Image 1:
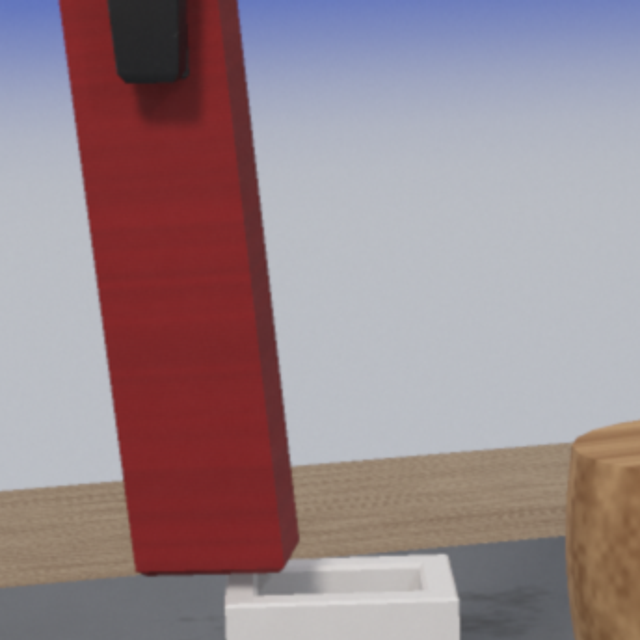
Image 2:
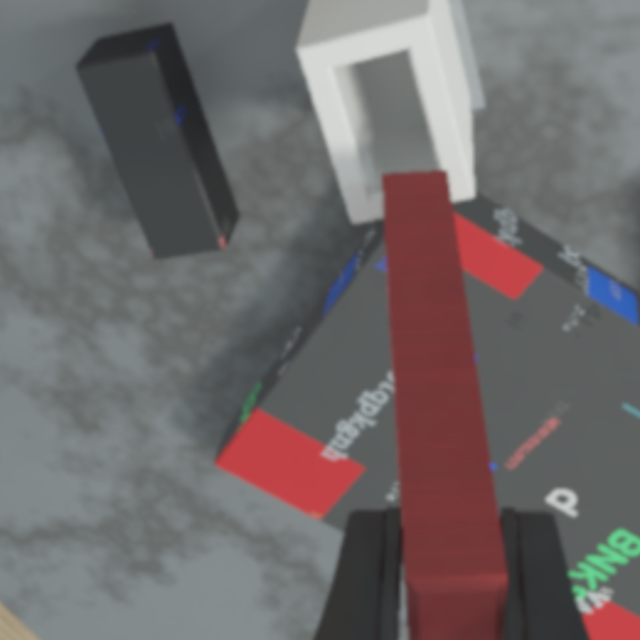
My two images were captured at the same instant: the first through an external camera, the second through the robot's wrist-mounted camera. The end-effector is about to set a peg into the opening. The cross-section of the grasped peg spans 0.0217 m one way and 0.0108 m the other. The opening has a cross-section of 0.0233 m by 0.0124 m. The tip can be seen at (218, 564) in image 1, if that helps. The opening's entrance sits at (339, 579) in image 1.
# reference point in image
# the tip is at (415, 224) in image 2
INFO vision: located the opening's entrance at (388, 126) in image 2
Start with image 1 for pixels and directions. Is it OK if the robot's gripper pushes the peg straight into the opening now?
Not yet. Swing the peg's tail end 4.4° to the right and 3.3° further from the camera, pivoting on its tip. Turn it 12.8° anticlockwise, as seen from its tail end. Move the peg 17.0 mm to the right. Then push it straight in.
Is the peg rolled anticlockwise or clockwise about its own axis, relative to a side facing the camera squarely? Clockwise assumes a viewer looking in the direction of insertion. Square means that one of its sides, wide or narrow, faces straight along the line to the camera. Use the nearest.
Clockwise
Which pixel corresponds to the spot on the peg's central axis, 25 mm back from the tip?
(198, 397)
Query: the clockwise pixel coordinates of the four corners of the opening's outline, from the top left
(257, 568), (418, 563), (423, 589), (257, 594)
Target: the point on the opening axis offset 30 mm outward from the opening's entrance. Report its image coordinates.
(333, 374)
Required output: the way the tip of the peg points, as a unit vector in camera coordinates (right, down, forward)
[0.13, 0.95, 0.30]
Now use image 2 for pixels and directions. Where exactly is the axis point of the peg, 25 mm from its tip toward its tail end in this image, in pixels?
(424, 313)
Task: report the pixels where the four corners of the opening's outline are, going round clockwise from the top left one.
(331, 69), (407, 49), (441, 180), (370, 196)
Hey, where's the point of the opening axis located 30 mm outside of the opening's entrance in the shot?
(379, 216)
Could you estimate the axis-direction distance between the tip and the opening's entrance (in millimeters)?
2.9
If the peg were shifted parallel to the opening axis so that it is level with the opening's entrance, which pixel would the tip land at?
(415, 215)
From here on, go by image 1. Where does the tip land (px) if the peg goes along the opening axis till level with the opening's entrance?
(219, 583)
